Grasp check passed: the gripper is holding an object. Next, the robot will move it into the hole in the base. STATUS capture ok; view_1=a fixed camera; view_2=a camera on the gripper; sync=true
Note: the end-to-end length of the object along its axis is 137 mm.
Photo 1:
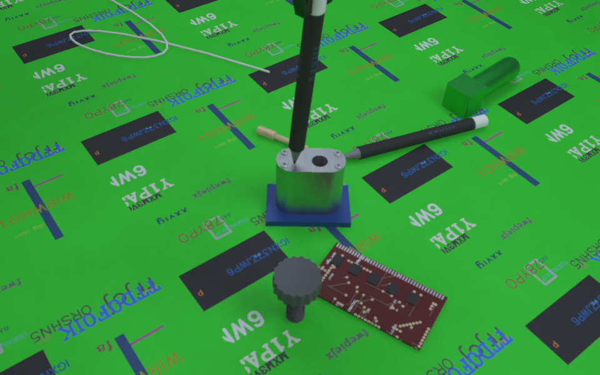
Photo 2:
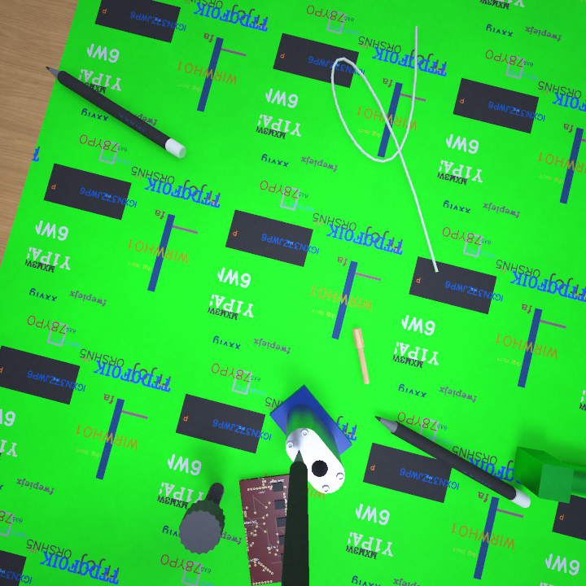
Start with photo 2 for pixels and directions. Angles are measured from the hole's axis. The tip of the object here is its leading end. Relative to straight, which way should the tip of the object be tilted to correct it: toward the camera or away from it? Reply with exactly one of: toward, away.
away
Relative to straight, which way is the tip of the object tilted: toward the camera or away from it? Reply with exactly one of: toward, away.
toward
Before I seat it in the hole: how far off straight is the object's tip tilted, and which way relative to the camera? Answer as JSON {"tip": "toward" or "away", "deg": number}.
{"tip": "toward", "deg": 6}
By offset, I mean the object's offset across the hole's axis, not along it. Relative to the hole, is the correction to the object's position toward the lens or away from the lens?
Away from the lens
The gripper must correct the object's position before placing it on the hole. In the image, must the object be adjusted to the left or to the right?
To the right
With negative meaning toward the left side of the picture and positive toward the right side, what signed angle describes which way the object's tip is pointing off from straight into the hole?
+3°
